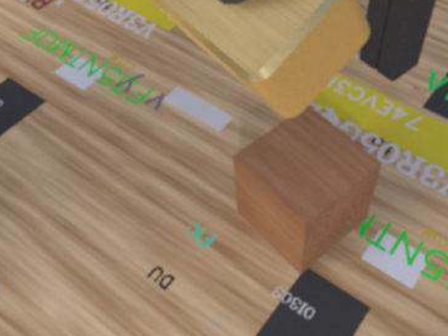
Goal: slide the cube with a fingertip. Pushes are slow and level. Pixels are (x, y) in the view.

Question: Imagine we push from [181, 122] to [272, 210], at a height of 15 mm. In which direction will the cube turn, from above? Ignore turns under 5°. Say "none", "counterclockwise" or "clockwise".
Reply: counterclockwise
